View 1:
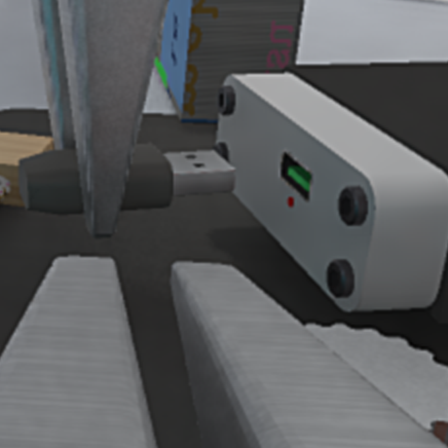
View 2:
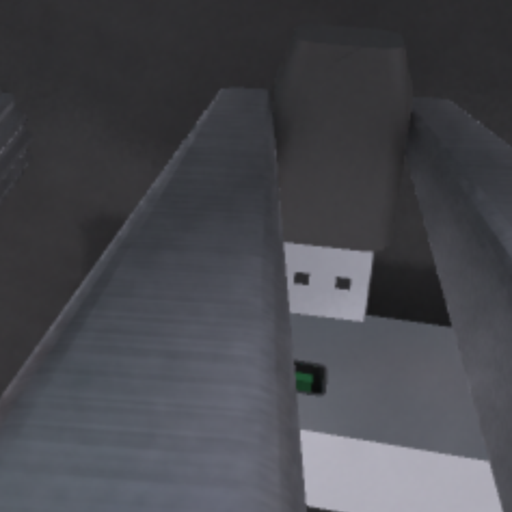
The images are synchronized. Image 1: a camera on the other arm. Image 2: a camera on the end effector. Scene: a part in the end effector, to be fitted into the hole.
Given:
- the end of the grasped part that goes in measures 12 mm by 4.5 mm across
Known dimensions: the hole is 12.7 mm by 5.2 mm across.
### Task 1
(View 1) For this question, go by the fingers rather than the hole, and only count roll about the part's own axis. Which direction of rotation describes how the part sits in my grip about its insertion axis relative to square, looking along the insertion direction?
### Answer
Clockwise

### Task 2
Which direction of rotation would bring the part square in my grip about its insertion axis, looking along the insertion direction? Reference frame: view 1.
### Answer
Counterclockwise

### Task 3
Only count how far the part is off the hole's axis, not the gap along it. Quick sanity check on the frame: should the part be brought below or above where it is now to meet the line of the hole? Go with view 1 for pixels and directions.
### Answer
Below

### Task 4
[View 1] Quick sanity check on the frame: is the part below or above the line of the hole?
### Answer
Above

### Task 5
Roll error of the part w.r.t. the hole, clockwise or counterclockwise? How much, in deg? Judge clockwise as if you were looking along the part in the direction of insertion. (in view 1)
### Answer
3° counterclockwise

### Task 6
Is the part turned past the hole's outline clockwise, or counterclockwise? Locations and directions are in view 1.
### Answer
counterclockwise

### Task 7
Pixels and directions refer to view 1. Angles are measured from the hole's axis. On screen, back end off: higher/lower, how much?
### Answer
Lower, 2°

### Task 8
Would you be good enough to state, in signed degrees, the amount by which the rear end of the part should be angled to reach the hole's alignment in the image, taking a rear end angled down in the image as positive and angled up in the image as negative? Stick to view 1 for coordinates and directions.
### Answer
-2°

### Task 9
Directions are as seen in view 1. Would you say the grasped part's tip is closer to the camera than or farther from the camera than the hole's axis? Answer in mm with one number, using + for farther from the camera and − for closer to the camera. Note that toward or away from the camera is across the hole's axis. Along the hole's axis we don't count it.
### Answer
4.4

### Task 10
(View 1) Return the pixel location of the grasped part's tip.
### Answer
(224, 170)

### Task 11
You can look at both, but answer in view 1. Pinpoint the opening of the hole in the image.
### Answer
(295, 175)

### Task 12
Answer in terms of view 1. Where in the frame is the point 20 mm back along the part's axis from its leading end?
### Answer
(119, 177)

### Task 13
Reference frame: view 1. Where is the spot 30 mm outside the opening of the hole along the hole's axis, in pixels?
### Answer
(137, 180)

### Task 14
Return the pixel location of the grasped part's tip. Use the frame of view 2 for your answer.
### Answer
(318, 306)

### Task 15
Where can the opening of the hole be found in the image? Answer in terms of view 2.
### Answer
(277, 373)

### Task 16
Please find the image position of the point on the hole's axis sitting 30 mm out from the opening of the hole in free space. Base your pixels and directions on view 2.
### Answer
(293, 187)

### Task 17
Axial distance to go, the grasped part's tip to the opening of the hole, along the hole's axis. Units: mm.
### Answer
12.0 mm

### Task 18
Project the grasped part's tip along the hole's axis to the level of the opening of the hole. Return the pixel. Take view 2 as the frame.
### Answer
(310, 376)

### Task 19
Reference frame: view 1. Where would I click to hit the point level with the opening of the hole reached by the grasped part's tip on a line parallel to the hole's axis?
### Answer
(285, 168)
